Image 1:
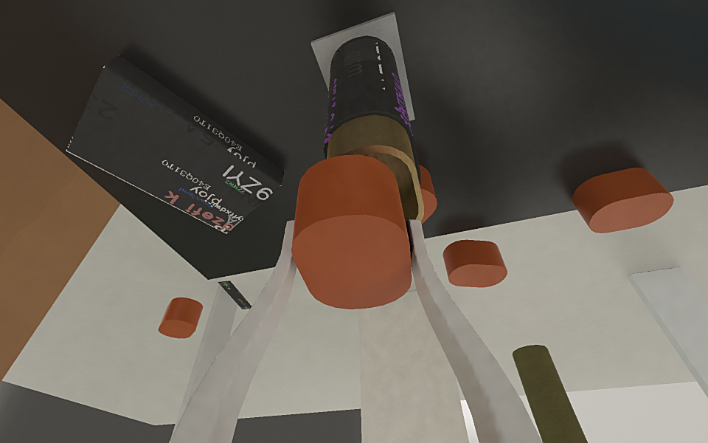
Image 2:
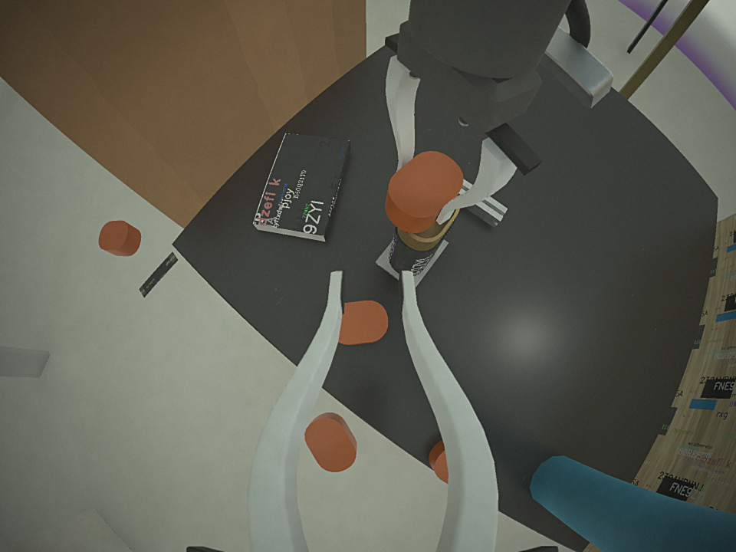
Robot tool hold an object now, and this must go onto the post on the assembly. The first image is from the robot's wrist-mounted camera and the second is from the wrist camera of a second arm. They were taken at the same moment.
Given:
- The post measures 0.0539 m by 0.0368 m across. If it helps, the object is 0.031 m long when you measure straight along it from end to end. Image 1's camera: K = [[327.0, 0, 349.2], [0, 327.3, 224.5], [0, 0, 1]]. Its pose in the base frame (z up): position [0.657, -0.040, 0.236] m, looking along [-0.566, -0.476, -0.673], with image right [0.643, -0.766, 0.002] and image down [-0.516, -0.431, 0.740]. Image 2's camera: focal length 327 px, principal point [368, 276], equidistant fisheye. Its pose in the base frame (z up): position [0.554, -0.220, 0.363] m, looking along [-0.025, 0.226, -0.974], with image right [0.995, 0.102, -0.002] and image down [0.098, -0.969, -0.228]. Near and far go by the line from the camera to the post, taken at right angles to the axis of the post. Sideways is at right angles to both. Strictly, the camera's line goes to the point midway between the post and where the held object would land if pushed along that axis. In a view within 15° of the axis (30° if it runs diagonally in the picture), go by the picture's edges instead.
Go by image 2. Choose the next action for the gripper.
Twist the object 8° counterclockwise, as seen from its tail end. Move the object 10.5 mm right and 3.0 mm to the near side. Then guide it straight on.
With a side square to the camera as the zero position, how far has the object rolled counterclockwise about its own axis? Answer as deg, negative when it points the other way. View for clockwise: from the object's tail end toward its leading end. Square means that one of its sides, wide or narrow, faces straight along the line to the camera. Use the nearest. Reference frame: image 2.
-23
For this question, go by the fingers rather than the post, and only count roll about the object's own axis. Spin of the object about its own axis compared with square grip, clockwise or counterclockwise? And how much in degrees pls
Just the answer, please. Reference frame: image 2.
Counterclockwise, 9°
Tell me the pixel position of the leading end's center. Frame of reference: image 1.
[352, 210]
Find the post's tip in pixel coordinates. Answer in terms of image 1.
[377, 199]
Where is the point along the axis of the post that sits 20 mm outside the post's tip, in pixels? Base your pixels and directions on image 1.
[380, 235]
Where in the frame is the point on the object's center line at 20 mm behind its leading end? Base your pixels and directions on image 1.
[354, 247]
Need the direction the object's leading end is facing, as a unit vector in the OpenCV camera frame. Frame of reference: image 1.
[-0.03, -0.73, 0.68]
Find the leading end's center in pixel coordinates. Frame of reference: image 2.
[419, 201]
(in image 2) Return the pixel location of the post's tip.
[430, 211]
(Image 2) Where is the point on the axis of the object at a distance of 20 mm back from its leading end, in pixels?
[424, 189]
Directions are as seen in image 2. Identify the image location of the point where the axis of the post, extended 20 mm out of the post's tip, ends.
[435, 199]
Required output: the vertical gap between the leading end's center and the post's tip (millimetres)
3.2 mm
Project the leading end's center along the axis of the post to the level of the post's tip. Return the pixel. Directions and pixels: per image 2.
[419, 202]
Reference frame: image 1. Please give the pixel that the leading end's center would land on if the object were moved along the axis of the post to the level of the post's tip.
[352, 205]
